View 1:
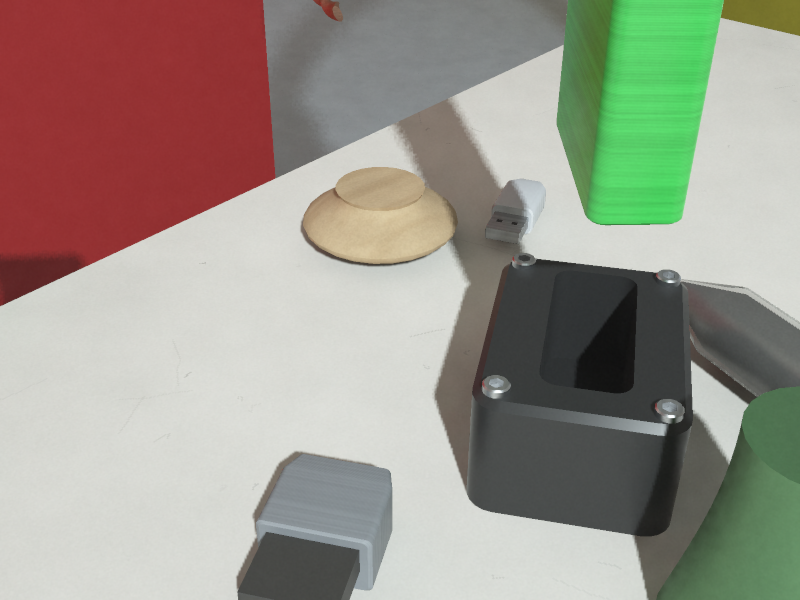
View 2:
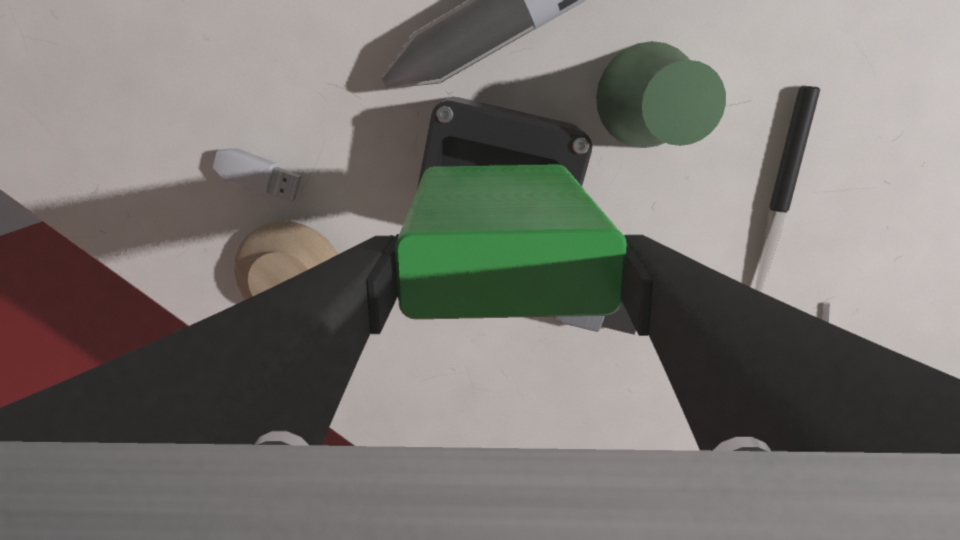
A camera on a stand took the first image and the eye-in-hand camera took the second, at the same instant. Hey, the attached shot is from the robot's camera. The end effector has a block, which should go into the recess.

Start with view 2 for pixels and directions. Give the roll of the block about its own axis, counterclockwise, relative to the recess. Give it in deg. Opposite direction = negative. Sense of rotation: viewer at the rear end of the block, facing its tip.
13

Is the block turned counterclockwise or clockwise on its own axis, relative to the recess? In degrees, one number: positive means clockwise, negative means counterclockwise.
-13

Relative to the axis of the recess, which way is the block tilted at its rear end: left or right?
Right

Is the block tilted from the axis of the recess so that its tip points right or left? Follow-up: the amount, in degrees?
3° left

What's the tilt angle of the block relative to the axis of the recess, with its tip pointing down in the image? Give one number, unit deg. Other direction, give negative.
-1
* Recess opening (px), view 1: x=591, y=326
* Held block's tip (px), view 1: x=614, y=168
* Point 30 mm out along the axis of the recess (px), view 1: x=606, y=218
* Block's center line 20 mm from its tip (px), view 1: x=625, y=83
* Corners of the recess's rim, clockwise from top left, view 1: x=556, y=268, x=637, y=278, x=633, y=396, x=537, y=382
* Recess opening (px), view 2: x=497, y=173
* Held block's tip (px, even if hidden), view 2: x=495, y=194
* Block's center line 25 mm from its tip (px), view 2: x=499, y=212
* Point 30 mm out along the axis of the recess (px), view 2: x=496, y=188
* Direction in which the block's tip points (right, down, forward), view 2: [-0.02, -0.32, 0.95]
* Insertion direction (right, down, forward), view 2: [0.03, -0.31, 0.95]
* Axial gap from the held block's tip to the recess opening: 42.6 mm
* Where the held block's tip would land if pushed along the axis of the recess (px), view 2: x=496, y=173
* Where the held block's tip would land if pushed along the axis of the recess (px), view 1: x=592, y=325
